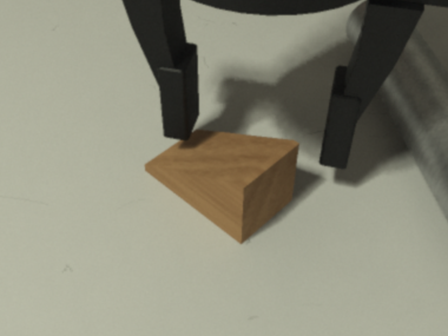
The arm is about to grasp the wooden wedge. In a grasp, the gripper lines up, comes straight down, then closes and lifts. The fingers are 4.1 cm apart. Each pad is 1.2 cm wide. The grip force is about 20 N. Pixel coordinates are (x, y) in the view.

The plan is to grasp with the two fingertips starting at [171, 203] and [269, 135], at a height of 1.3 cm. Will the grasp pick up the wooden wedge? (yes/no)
yes
